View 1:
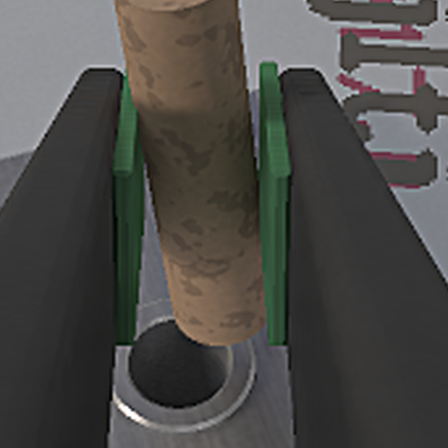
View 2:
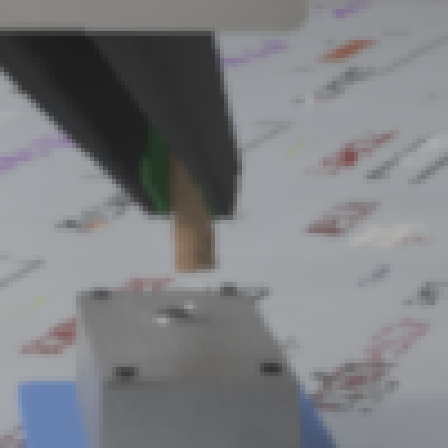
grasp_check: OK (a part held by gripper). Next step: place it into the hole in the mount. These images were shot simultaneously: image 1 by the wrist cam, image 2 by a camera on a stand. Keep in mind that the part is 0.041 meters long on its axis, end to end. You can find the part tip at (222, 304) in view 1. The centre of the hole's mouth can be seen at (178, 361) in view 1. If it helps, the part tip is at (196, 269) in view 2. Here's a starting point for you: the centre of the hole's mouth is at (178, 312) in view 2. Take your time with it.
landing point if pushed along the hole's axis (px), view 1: (221, 357)
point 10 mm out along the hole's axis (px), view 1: (177, 305)
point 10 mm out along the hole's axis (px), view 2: (178, 267)
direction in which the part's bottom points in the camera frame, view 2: [0.09, 0.98, 0.20]
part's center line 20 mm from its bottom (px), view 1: (200, 160)
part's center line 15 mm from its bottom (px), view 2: (191, 201)
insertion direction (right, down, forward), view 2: [0.02, 0.95, 0.30]
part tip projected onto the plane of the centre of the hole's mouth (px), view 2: (196, 312)
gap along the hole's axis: 10 mm
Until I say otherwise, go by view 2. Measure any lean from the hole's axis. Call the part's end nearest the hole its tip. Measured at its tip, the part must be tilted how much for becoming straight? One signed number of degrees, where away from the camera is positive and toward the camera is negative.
+6°
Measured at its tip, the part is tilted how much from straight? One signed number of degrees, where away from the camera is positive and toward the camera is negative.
-6°
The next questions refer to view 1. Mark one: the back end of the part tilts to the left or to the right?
left
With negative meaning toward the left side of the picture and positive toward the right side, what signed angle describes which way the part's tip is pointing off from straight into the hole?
+6°
